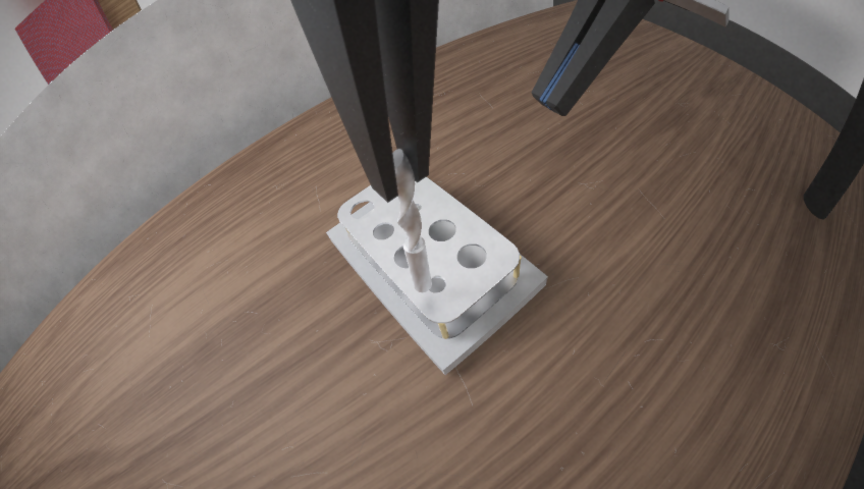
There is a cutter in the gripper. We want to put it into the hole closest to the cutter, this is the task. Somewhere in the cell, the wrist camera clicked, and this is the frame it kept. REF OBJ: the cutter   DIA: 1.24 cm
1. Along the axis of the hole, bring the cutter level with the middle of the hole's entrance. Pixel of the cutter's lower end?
(426, 294)
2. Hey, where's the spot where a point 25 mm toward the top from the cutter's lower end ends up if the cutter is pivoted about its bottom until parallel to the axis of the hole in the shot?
(416, 265)
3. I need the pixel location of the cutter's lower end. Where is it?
(422, 285)
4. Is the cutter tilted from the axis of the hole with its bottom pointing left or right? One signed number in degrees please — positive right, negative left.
-3.4
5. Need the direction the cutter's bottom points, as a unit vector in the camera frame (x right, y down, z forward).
[0.07, 0.55, 0.83]
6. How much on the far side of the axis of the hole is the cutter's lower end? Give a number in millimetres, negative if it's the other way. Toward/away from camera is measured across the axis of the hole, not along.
-5.7
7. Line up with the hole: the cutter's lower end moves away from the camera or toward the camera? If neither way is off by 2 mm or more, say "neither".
away
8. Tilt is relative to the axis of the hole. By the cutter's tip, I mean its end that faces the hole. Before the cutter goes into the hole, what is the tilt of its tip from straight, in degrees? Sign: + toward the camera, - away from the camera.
-3.5°
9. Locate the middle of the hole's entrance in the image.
(436, 284)
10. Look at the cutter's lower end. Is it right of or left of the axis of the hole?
left
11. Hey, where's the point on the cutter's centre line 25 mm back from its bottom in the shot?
(418, 266)
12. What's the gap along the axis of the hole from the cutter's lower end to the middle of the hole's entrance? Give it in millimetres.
13.8 mm
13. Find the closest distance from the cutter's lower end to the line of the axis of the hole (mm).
10.9
